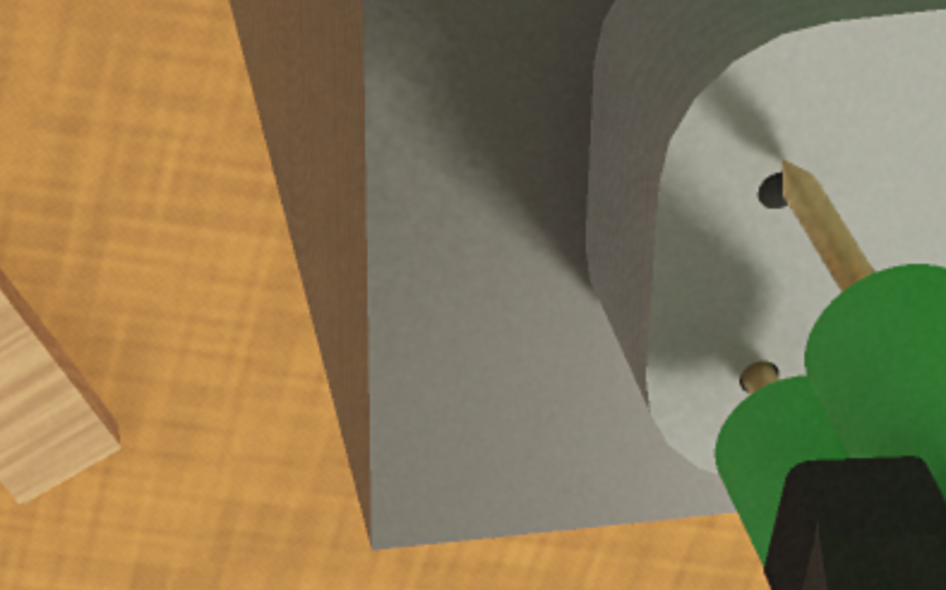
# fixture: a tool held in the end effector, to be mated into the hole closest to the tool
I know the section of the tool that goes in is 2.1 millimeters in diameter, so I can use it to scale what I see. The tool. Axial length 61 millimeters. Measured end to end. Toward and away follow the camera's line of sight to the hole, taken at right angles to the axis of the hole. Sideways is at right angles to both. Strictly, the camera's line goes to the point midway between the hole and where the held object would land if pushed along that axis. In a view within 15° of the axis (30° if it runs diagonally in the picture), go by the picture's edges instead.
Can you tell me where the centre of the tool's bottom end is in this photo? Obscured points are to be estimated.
(784, 162)
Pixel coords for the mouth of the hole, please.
(778, 190)
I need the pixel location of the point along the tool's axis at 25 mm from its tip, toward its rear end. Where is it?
(927, 395)
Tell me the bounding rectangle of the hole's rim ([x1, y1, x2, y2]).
[757, 171, 799, 209]
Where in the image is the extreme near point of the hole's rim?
(769, 175)
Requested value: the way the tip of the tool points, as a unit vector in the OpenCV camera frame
[-0.05, -0.64, 0.77]
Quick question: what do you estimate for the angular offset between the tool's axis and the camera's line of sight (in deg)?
35°
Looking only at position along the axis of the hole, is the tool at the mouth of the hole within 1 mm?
yes
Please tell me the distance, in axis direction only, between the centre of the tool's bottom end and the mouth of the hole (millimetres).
0 mm
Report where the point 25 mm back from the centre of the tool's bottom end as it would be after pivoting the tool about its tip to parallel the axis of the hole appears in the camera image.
(923, 383)
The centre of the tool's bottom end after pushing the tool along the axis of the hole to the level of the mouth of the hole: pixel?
(783, 161)
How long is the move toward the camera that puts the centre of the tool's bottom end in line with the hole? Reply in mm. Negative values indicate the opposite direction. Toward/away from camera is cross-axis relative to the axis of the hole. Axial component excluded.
-2
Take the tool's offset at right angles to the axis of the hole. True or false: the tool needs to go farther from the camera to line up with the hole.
True
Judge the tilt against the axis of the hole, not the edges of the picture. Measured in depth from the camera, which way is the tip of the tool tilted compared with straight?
Toward the camera
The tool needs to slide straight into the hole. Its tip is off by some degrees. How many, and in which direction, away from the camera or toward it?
2 degrees, toward the camera.
